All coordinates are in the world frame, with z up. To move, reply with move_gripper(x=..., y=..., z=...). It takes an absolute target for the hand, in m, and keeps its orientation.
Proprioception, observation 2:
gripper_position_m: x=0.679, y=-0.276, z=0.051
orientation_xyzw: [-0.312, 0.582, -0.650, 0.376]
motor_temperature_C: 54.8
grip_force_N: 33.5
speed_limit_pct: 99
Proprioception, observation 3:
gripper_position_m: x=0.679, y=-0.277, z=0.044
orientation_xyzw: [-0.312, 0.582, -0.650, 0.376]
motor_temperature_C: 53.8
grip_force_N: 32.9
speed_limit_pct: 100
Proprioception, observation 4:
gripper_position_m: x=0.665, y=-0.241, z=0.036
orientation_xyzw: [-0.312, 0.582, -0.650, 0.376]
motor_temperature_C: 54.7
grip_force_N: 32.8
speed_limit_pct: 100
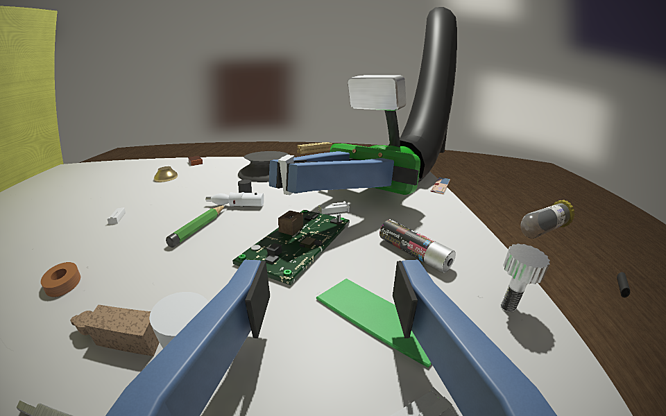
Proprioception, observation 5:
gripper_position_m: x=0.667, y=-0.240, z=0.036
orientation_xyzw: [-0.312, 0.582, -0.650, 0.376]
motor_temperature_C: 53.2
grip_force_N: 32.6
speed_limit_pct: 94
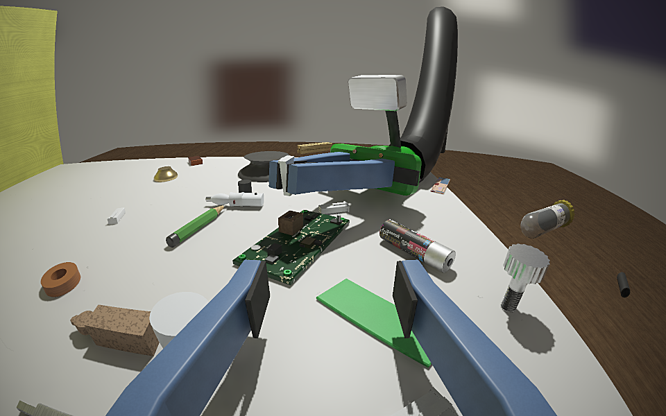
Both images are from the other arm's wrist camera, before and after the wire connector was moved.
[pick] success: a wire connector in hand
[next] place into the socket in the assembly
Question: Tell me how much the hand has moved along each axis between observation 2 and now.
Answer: x=-0.012, y=0.036, z=-0.015
